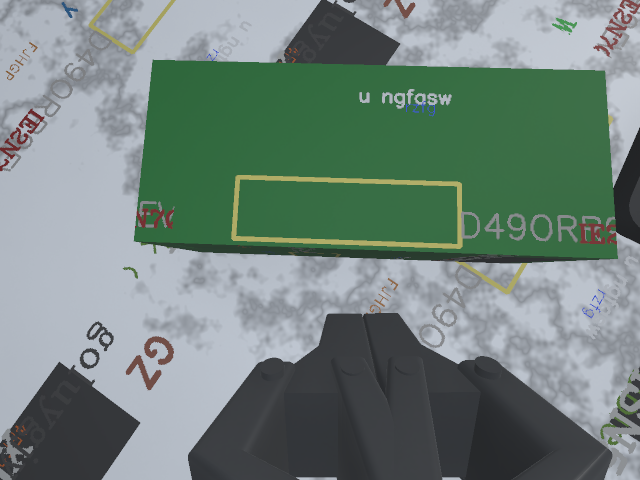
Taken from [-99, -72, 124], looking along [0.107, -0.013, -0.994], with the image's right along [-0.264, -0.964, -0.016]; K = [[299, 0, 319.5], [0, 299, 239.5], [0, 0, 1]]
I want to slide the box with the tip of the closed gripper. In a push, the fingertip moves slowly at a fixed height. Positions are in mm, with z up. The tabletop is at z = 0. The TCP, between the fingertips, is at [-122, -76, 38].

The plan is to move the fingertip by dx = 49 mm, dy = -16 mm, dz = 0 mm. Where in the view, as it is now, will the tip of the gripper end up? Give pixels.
[366, 168]

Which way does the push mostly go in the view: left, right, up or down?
up

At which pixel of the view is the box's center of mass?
[363, 179]

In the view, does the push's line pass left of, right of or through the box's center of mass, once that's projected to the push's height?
Through it

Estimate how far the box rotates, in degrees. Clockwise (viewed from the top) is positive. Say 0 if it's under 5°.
0

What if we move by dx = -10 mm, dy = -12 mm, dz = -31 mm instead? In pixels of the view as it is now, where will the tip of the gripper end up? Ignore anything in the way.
[389, 343]

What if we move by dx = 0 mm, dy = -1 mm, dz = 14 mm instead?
[372, 362]
